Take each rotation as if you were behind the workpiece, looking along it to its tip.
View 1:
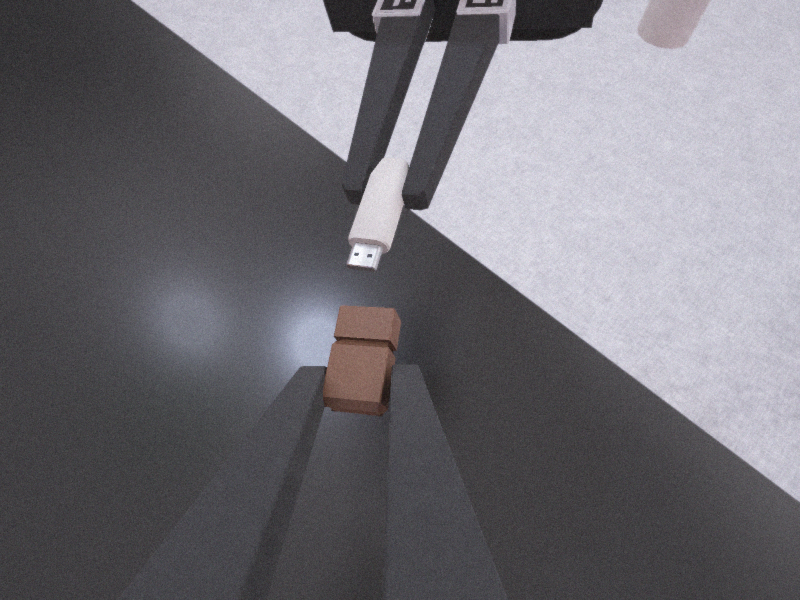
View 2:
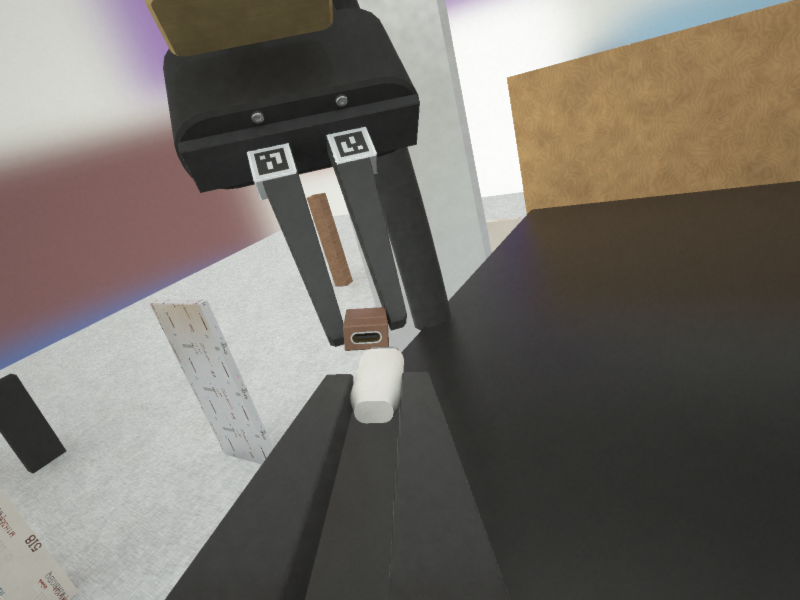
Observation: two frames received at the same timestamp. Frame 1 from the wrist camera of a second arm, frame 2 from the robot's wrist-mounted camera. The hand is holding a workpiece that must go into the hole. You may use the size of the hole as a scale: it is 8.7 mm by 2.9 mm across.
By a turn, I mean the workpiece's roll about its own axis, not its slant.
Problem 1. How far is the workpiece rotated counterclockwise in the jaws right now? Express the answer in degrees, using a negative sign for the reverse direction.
0
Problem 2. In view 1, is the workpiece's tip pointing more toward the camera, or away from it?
Toward
